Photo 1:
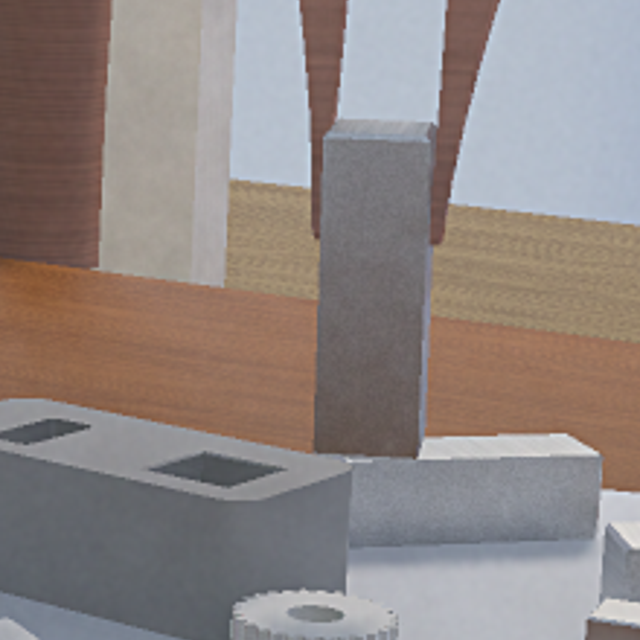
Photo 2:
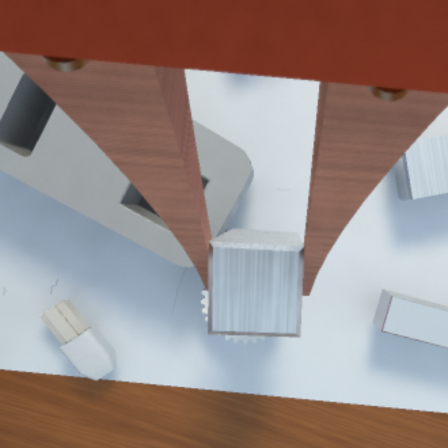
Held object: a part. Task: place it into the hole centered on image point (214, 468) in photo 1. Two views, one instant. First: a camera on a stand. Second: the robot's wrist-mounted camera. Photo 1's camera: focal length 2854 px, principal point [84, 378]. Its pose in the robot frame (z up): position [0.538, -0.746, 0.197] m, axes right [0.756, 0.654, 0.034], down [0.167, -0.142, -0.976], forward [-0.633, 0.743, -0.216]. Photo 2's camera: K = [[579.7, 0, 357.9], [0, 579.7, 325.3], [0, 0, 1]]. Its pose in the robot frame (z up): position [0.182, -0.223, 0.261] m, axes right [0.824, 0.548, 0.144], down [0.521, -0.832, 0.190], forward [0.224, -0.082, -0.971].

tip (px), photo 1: [369, 448]
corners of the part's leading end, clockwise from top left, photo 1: [328, 434], [419, 439], [412, 462], [318, 457]
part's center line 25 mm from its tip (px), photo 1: [373, 337]
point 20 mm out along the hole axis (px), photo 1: [218, 384]
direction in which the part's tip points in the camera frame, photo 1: [-0.01, 0.97, 0.23]
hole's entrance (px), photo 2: [164, 192]
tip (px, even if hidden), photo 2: [264, 261]
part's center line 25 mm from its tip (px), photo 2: [262, 269]
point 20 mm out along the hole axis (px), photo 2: [153, 190]
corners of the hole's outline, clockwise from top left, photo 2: [149, 146], [208, 180], [178, 236], [119, 203]
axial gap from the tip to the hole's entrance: 13 mm
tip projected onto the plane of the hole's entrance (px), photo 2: [265, 259]
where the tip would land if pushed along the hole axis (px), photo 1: [366, 506]
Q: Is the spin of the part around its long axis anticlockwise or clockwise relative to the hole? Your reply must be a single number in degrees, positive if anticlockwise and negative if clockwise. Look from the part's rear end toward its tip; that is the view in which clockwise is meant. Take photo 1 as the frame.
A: +26.8
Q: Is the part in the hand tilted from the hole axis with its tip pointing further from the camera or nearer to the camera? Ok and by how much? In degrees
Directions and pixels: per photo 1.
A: further, 0.9°
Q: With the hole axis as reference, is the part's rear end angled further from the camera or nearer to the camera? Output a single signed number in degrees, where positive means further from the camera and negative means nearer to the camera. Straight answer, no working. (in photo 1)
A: -0.9
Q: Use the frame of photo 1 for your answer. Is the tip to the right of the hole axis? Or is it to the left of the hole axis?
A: right
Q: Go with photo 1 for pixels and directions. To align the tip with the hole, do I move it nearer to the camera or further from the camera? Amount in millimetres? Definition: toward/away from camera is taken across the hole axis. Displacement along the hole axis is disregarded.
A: further, 26 mm
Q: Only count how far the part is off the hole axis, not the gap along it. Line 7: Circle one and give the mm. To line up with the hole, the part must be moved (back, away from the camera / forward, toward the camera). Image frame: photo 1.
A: Back, away from the camera, 26 mm
